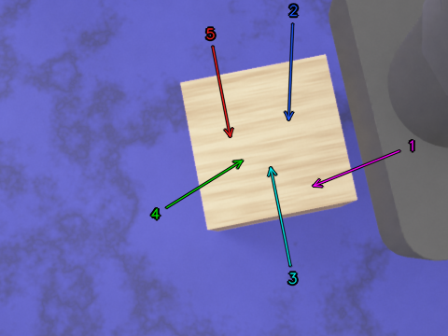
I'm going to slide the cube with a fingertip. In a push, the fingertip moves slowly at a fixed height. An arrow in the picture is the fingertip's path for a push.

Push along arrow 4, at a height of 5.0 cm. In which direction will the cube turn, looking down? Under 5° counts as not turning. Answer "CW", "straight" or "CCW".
straight

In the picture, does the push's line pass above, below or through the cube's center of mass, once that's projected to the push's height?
Through it

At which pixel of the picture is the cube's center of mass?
(267, 149)

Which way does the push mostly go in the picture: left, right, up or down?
right

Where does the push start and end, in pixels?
From (166, 207) to (241, 160)
